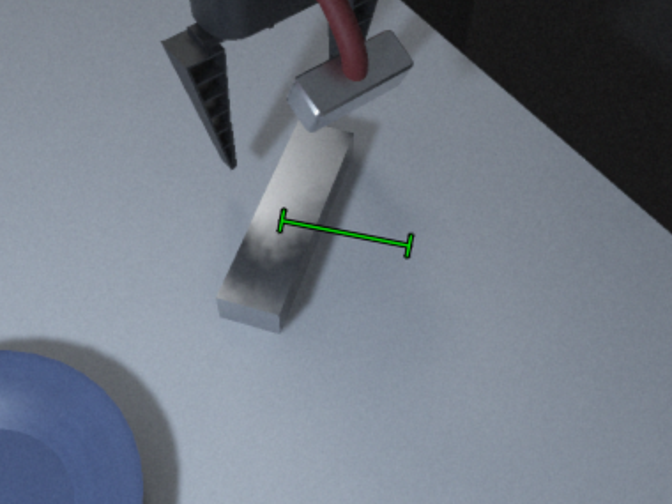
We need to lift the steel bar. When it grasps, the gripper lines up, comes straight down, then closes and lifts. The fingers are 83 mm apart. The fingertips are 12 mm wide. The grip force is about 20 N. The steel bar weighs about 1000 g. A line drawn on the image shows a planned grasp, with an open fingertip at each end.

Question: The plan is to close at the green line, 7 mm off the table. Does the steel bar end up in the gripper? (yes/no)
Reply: no
